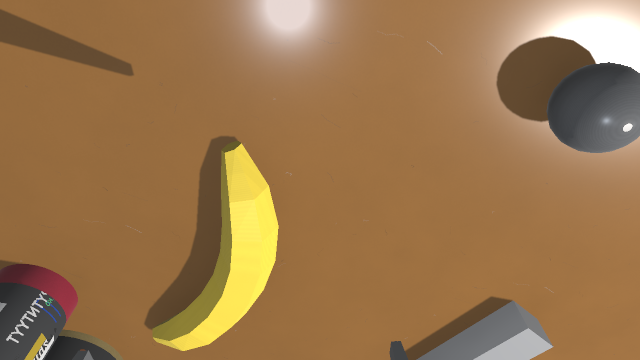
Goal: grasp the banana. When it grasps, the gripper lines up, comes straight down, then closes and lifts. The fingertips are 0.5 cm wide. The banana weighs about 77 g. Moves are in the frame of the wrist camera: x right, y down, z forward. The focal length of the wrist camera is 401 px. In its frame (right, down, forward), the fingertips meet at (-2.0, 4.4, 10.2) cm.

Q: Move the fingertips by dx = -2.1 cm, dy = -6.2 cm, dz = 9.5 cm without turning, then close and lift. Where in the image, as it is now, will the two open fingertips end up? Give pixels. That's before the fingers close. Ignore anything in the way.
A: (159, 145) and (314, 141)

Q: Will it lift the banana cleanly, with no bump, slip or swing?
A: No.
